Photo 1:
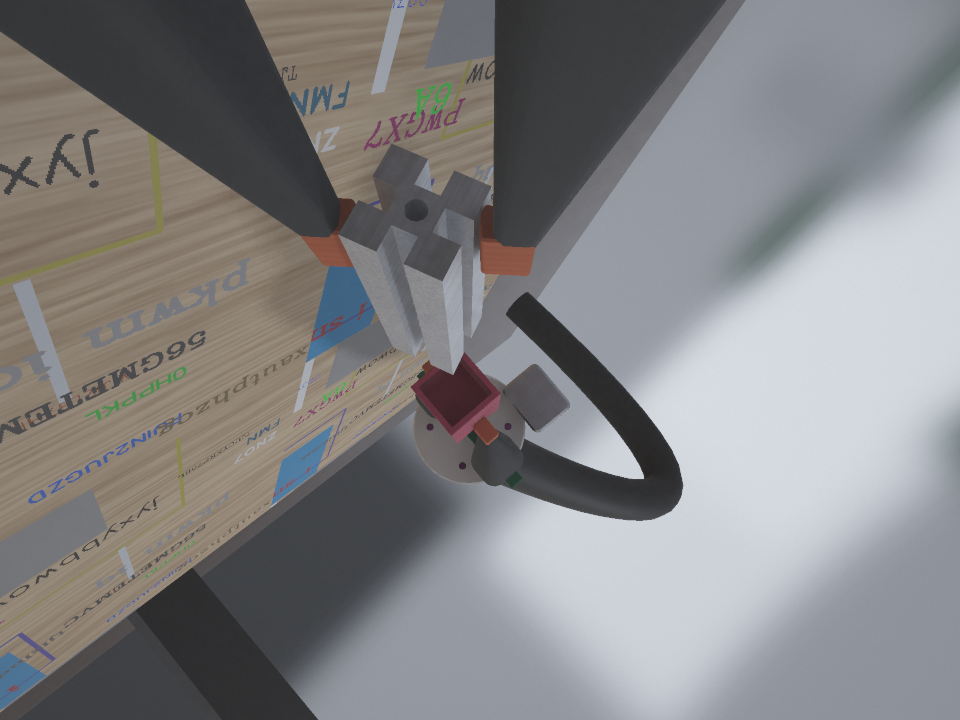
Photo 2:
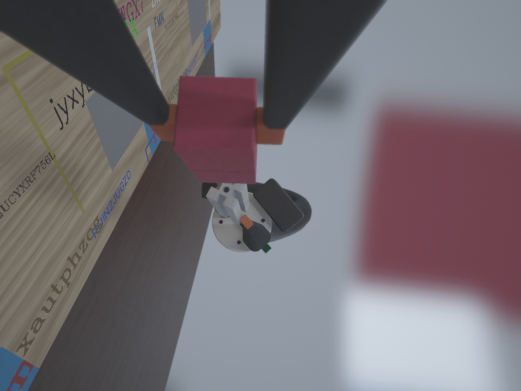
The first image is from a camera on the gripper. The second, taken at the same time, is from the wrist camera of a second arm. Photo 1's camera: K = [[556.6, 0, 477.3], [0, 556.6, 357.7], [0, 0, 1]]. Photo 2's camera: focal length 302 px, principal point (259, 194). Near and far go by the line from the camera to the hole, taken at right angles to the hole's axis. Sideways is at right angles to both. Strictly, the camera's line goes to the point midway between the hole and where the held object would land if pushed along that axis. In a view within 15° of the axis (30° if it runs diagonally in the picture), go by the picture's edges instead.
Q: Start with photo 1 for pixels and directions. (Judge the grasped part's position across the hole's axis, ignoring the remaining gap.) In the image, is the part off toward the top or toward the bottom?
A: Top
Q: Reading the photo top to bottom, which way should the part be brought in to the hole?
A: Toward the bottom
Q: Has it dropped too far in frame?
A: No
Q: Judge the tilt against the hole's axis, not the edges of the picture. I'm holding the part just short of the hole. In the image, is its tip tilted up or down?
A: Down
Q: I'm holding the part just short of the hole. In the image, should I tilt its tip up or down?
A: Up
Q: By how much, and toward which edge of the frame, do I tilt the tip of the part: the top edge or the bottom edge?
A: 1.9° toward the top edge
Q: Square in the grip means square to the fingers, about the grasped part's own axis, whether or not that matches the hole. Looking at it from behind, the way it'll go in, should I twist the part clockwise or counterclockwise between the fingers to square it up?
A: counterclockwise
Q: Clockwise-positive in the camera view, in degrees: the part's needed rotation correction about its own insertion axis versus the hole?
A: 24.2°
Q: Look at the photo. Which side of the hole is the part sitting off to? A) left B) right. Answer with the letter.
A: A
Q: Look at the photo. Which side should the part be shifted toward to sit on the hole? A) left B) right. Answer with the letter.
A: B
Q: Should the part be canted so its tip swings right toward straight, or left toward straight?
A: Right
